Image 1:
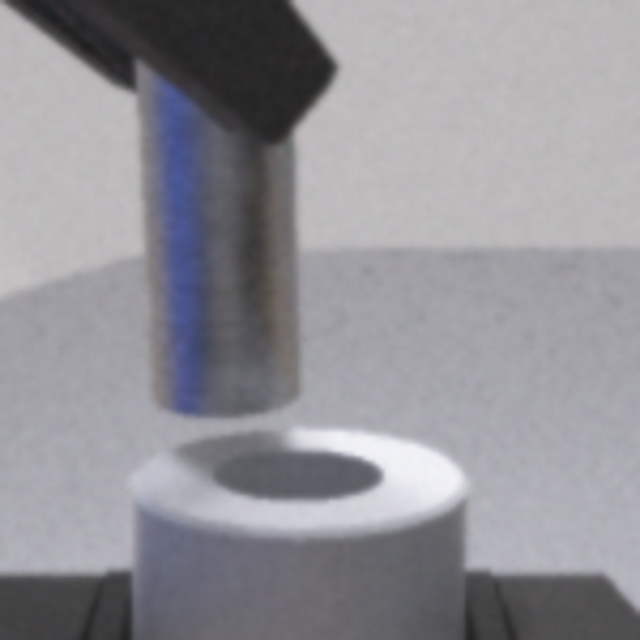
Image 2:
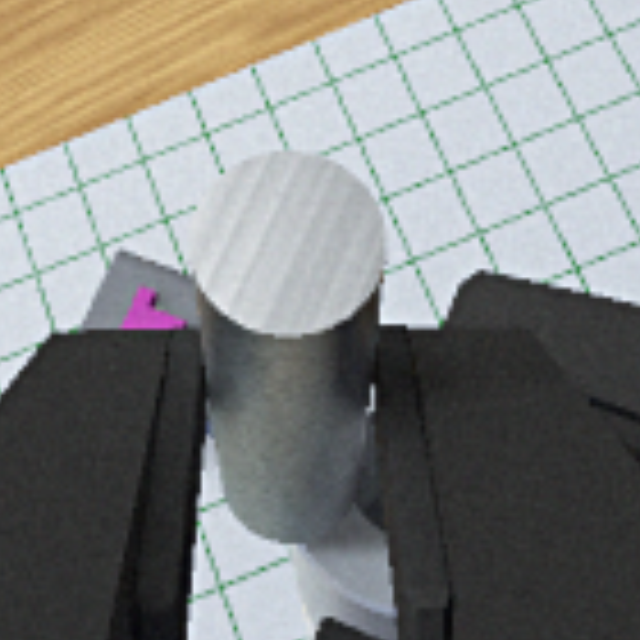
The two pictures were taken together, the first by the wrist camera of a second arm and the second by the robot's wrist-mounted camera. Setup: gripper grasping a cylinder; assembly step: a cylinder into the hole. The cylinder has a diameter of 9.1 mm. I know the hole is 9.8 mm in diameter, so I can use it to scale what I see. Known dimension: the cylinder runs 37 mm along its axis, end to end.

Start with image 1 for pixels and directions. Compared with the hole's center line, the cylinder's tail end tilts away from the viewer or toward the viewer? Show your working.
Tip at (226, 392)
10 mm back along its center line: (220, 232)
If it were straight, that would be at (225, 229)
The difference has a component of 2.0 px toward the viewer
At about 2.59 px/mm, that's 2.0 / 2.59 = 0.8 mm
Its tail end leans asin(0.8 / 10) = 5° that way, so its tip points away from the viewer
Final answer: Toward
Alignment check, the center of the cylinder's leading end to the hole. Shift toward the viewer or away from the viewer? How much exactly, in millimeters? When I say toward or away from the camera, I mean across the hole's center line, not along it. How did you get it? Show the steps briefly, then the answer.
Image 1: tip at (226, 392), hole at (298, 474)
Image 2: tip at (290, 471), hole at (419, 467)
Let g be the gap along the axis, d the offset away from image 1's camera, and s the offset to the right in image 1
s ≈ -4.2 mm
In image 1 it looks 4.9 mm out along the axis: 0.95 g + 0.3 d + 0.01 s = 4.9
In image 2 it looks -8.3 mm across the axis (right is positive): -0.94 d + 0.35 s = -8.3
Solving: g = 2.9 mm, d = 7.3 mm
Final answer: 7.3 mm toward
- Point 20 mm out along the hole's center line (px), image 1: (298, 119)
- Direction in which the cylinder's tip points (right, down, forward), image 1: [0.02, 0.97, 0.24]
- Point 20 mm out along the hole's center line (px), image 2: (418, 346)
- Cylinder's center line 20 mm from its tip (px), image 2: (289, 366)
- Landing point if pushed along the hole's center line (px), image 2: (293, 486)
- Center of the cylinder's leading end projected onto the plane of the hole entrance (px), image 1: (227, 438)
